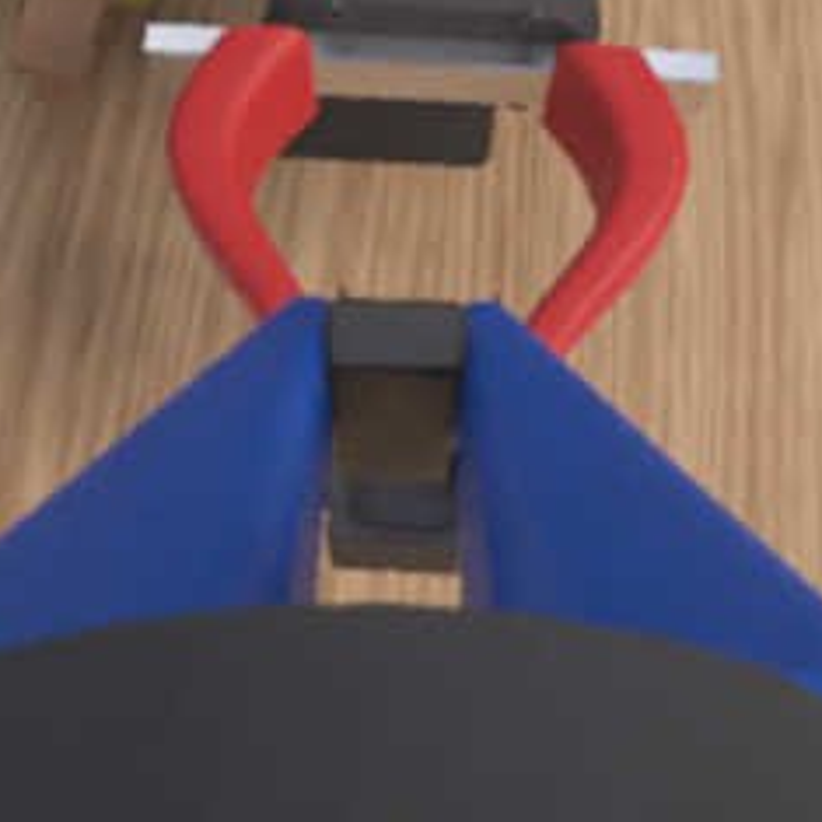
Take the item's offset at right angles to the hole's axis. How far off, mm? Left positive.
2.7 mm
